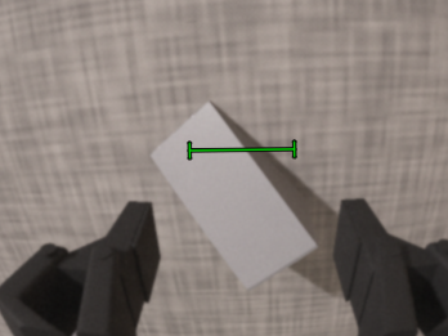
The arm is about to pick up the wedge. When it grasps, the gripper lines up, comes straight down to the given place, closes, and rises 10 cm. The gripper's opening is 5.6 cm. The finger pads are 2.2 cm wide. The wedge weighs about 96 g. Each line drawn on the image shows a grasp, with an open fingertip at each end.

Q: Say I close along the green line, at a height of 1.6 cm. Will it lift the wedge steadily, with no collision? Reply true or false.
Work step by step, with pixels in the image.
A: Open fingertips: (189, 150) and (294, 149)
Way in: clear.
The fingers overlap it by 1.0 cm from their tips.
They meet a corner or a slope.
That's too steep for friction to hold.
Answer: false
